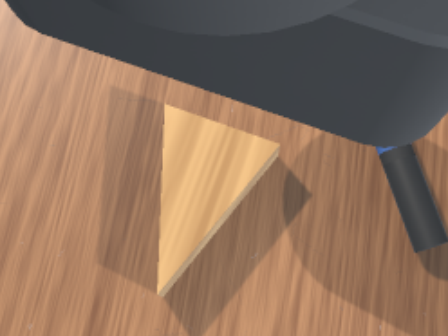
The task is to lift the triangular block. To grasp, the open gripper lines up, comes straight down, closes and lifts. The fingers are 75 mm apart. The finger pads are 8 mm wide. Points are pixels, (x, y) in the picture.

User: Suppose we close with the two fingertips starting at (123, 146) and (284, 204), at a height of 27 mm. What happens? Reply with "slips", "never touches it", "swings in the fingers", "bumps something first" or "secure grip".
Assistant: never touches it
